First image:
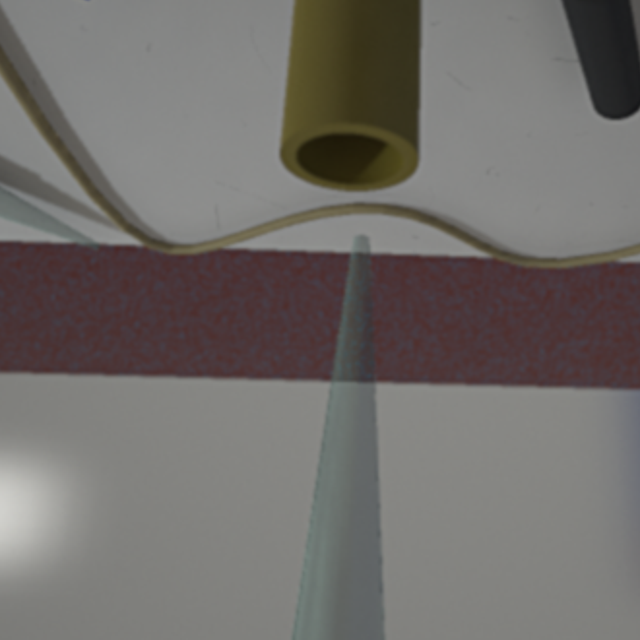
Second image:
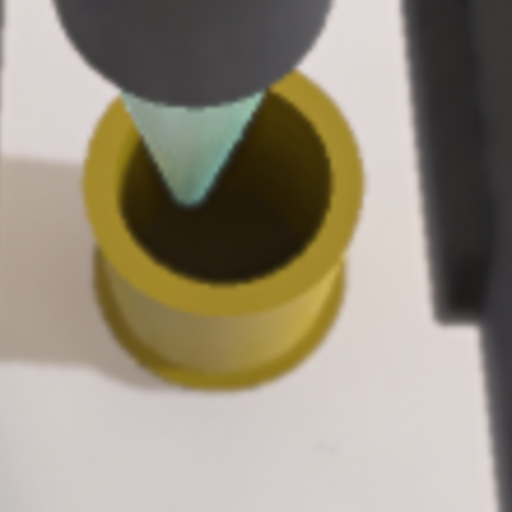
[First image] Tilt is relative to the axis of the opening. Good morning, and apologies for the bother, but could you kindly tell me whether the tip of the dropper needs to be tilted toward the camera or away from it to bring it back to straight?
Away

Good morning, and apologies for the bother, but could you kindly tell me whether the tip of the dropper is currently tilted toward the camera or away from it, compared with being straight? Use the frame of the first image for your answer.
Toward

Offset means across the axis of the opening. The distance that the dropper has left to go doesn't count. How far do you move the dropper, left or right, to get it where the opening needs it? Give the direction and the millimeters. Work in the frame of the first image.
2 mm left

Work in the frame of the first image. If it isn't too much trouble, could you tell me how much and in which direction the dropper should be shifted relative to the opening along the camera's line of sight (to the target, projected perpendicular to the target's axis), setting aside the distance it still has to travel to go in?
3 mm away from the camera

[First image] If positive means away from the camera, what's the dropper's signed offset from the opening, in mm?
-3 mm

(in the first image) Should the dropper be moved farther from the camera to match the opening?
Yes
